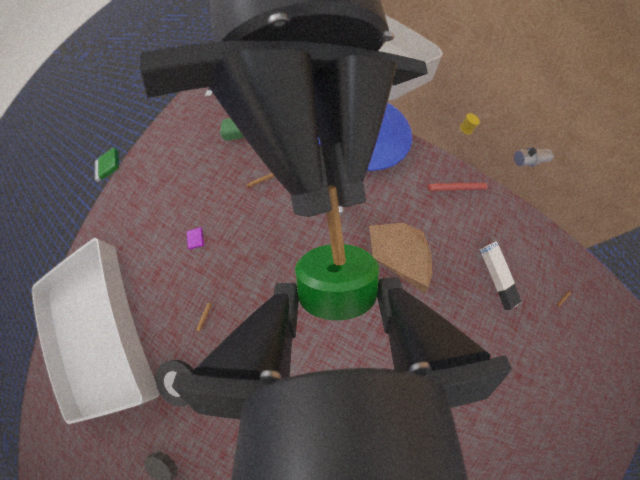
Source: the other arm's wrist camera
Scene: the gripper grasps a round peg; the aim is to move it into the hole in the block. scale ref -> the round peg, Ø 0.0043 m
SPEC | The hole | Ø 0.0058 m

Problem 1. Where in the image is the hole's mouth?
(334,268)
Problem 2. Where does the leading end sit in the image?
(339,262)
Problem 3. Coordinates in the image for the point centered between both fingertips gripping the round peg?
(330,208)
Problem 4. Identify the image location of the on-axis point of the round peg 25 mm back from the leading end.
(330,198)
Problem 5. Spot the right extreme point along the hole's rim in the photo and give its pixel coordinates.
(342,268)
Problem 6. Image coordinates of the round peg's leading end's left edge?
(333,263)
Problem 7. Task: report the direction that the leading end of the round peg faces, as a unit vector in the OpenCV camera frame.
[0.15, 0.85, 0.50]
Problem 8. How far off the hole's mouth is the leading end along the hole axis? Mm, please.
3.7 mm
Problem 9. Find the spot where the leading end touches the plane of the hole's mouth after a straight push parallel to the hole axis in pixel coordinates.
(339,270)
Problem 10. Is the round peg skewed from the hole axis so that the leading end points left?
No
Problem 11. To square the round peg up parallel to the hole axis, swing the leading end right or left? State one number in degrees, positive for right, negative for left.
-6
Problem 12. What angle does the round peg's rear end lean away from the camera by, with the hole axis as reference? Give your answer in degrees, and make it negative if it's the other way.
-4
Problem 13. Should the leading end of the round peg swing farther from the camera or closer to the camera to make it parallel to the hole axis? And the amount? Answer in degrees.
Closer, 4°
